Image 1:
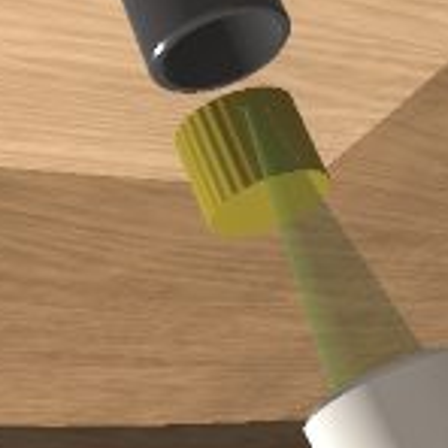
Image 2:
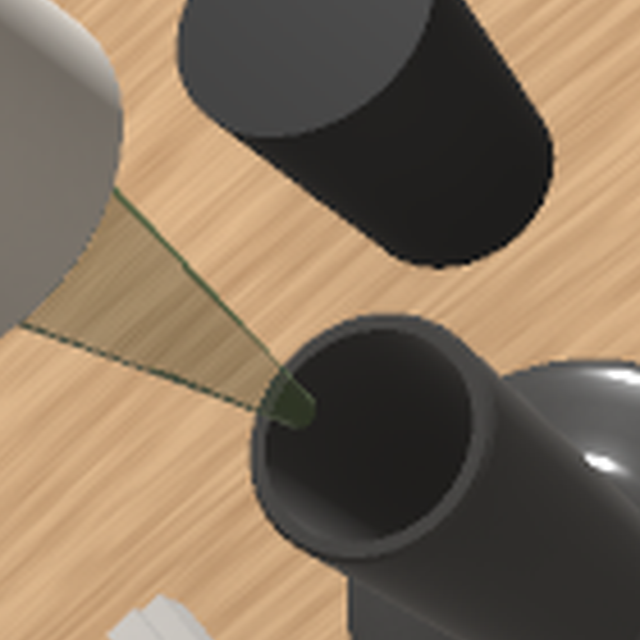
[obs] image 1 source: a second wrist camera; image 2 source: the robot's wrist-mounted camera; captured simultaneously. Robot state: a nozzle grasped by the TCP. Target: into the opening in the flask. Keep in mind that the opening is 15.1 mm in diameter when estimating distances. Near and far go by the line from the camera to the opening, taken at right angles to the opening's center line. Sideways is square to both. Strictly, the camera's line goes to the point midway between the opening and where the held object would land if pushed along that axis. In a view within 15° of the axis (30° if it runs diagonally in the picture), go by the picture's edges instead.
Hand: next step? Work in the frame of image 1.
It's lined up and straight, so slide it straight in.
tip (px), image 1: [252, 104]
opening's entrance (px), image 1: [221, 51]
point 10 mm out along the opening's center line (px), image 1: [252, 122]
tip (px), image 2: [300, 412]
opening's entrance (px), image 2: [366, 434]
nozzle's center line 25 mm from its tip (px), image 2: [86, 269]
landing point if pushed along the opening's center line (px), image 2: [350, 446]
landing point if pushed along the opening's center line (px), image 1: [230, 53]
